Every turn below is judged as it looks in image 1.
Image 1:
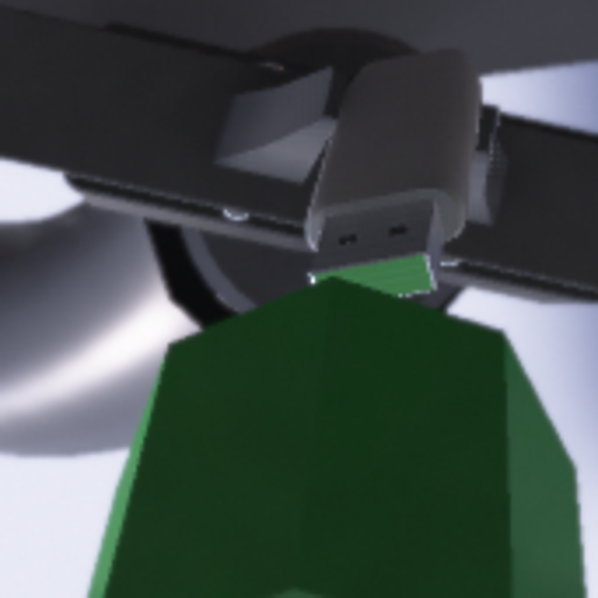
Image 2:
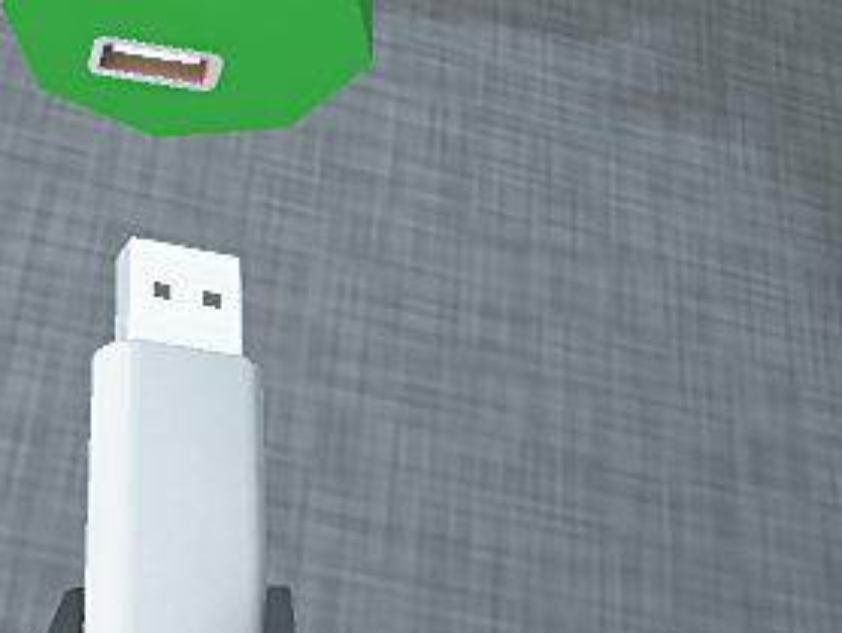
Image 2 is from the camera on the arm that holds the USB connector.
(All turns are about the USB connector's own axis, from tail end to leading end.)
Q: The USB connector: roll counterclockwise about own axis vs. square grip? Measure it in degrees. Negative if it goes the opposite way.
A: 27
